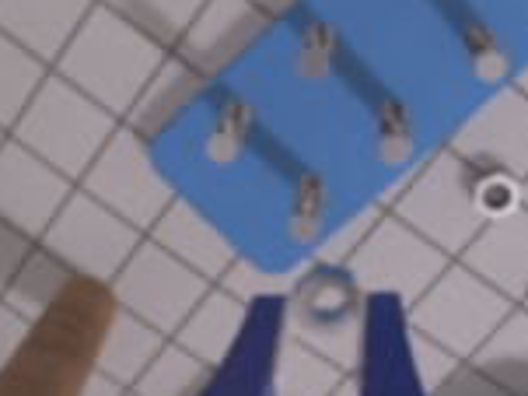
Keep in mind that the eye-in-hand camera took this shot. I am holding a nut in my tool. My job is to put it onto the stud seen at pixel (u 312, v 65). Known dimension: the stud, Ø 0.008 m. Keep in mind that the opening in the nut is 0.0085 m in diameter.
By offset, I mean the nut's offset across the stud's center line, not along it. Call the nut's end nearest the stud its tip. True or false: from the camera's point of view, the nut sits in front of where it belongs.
False

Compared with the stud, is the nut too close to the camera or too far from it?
Too far

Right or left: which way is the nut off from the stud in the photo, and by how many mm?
Right, 11.3 mm

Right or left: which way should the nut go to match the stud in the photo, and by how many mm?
Left, 11.3 mm
